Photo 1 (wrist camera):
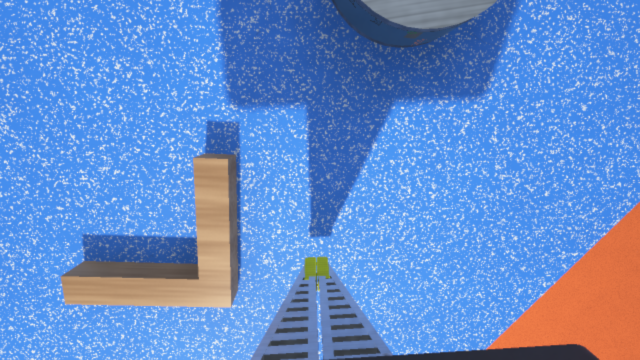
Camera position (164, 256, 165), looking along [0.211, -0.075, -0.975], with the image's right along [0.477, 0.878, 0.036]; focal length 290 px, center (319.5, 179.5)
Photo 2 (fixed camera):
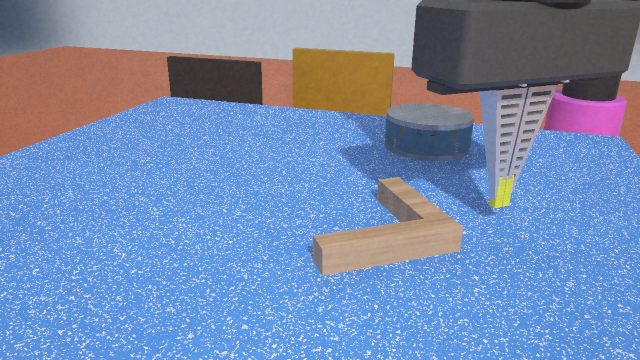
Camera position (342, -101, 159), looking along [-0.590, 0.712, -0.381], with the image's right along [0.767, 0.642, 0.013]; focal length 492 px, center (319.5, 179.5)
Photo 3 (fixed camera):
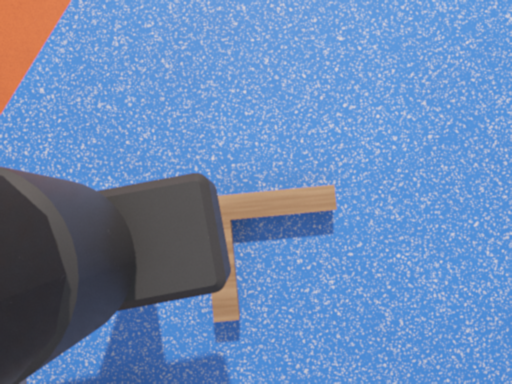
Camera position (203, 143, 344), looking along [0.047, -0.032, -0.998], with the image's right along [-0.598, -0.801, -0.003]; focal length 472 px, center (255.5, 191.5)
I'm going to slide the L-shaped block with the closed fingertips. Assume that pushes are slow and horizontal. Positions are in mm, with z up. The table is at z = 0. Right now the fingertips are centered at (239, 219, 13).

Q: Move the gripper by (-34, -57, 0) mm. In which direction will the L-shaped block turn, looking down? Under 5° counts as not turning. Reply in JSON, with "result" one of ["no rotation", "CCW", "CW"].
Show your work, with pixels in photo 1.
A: The push goes from (316, 262) to (198, 259).
In photo 1, it goes mostly left.
The center of mass is at (181, 255). Projected to the push's height, it's at (178, 259).
The push's line passes through the center of mass.
Pushing left, through the center of mass, slides it with almost no turn.
Answer: {"result": "no rotation"}
